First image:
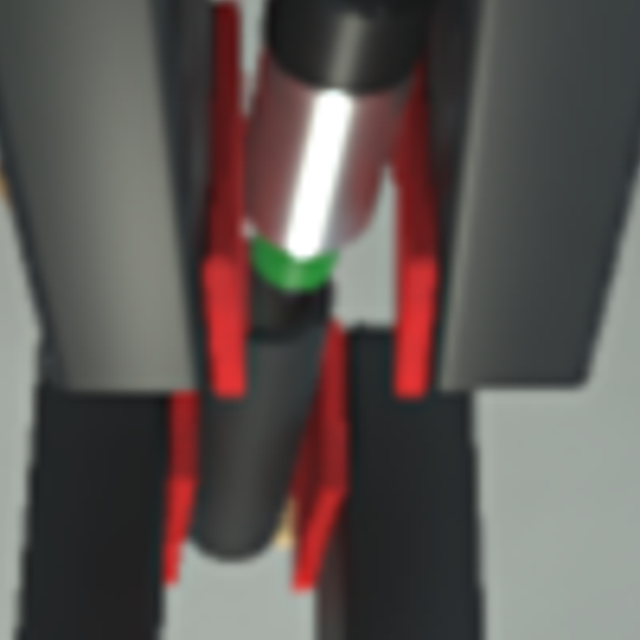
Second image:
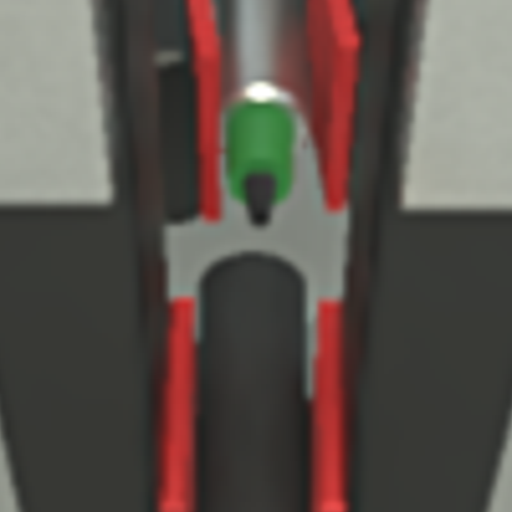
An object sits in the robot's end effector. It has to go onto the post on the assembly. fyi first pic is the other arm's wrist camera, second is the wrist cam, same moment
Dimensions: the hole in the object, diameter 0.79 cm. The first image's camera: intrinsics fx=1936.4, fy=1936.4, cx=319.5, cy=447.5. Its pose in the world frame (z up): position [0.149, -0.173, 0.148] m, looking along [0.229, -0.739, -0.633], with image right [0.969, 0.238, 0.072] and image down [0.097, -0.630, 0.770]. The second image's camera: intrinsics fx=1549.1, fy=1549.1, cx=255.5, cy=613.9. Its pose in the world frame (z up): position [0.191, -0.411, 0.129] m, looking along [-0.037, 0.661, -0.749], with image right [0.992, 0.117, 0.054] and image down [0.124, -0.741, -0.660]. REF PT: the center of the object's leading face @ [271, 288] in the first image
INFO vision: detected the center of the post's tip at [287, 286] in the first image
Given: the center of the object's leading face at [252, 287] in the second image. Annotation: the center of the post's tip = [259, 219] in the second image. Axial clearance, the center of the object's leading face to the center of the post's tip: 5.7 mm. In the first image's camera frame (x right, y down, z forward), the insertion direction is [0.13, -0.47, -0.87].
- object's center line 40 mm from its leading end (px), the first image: [233, 501]
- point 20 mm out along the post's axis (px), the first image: [260, 407]
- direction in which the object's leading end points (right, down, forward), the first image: [0.12, -0.47, -0.88]
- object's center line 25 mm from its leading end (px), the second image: [253, 496]
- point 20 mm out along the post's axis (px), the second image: [257, 379]
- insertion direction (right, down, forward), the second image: [0.01, -0.87, 0.50]
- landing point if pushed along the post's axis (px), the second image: [253, 244]
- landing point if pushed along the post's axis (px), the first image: [279, 249]
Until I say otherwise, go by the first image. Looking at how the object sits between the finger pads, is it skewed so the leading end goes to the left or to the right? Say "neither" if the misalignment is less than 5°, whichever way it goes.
neither
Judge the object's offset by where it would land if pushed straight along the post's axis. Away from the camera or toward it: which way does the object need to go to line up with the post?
toward
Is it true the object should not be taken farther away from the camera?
Yes
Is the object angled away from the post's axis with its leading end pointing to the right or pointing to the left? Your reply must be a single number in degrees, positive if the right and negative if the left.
-1
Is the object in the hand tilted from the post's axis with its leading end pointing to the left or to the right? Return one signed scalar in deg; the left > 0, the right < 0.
1
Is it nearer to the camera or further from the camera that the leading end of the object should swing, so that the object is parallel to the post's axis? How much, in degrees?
0°
